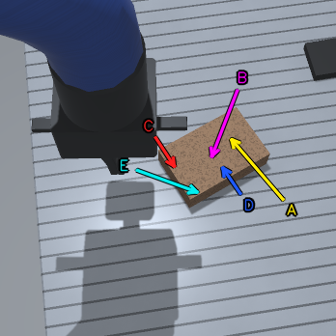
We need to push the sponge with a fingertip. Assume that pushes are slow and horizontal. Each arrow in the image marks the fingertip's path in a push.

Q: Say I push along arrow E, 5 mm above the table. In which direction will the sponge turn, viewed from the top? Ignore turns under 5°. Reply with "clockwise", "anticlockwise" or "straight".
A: anticlockwise
